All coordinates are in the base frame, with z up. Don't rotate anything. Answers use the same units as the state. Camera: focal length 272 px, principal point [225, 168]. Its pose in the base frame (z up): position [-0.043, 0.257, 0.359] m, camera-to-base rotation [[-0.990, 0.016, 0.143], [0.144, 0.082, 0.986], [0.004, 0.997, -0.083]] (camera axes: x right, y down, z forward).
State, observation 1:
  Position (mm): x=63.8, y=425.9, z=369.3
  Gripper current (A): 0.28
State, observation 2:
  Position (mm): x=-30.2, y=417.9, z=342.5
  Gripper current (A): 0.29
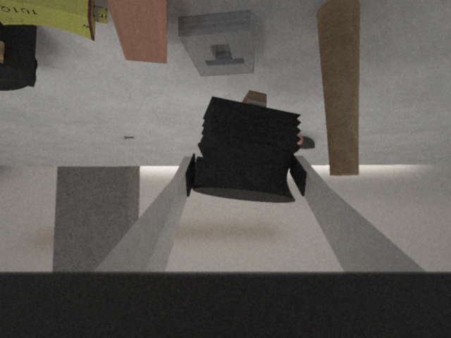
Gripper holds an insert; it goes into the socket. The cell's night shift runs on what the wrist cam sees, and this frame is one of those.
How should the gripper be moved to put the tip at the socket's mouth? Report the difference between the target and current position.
x=16.7, y=-0.8, z=-29.6
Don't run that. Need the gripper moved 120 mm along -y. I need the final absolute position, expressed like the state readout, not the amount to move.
x=-30.2, y=297.9, z=342.5
